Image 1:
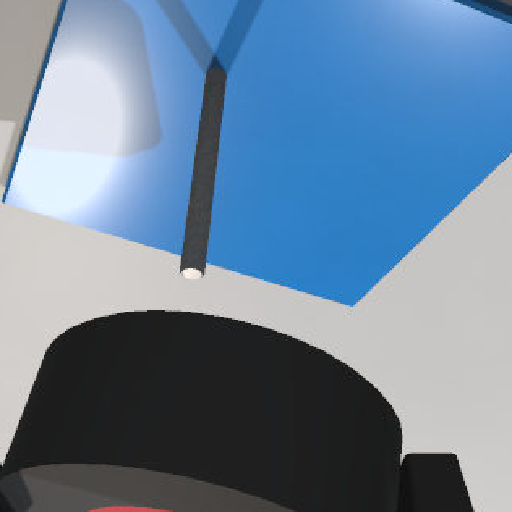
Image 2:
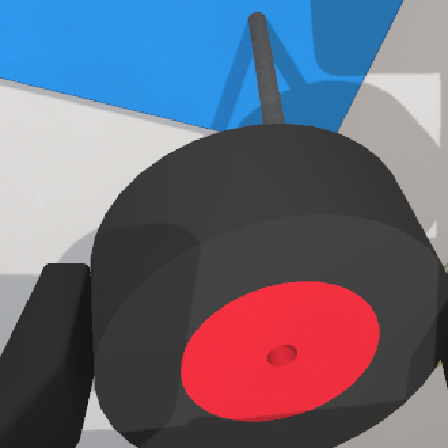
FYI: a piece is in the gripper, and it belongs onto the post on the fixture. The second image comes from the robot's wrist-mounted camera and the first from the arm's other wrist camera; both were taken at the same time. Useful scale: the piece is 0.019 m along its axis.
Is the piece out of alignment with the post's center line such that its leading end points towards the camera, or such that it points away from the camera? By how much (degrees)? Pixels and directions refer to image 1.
towards, 1°
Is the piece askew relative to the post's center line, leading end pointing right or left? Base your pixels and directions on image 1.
right
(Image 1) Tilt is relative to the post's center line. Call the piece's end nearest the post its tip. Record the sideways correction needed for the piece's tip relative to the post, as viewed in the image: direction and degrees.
Left, 7°
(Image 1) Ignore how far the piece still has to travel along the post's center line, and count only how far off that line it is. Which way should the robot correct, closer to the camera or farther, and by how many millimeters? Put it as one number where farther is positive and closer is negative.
+3 mm
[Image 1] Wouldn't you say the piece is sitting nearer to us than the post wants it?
Yes
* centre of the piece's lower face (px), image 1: (218, 408)
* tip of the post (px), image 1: (191, 273)
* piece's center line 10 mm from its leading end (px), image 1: (201, 481)
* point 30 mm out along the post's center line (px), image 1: (168, 468)
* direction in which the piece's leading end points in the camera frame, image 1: [0.22, -0.78, 0.58]
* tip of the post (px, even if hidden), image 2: (276, 140)
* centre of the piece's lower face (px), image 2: (253, 251)
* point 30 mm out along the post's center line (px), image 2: (298, 274)
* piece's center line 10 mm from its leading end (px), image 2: (267, 303)
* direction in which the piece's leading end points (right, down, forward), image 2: [-0.22, -0.51, 0.83]
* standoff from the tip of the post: 22 mm
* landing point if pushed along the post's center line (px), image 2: (243, 155)
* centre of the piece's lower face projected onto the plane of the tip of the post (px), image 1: (231, 266)
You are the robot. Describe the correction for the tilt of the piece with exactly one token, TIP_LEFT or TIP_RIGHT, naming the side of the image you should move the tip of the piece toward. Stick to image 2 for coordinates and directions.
TIP_RIGHT
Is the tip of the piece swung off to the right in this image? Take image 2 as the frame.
No.
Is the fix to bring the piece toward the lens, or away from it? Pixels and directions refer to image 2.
Toward the lens, 2 mm.
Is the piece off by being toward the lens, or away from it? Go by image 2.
Away from the lens, 2 mm.
